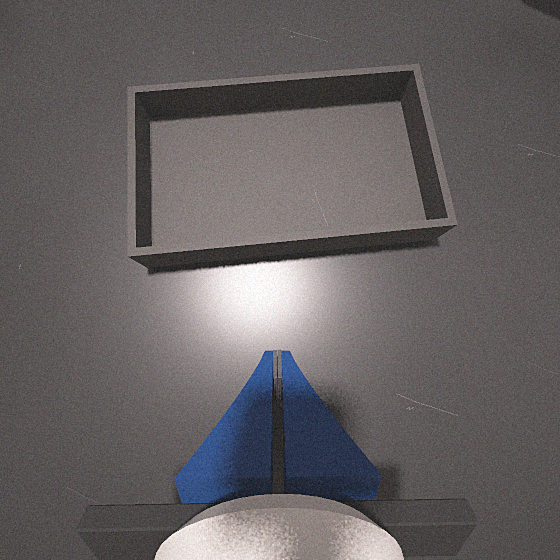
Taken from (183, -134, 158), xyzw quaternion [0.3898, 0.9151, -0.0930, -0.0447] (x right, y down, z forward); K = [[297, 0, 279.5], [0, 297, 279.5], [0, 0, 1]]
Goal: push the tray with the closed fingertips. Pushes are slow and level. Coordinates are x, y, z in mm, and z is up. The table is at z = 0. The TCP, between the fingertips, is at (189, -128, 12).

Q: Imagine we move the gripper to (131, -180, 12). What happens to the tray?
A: It slides along with almost no turn.

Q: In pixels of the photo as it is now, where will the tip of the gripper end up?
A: (282, 208)

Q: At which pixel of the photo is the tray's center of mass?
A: (284, 169)
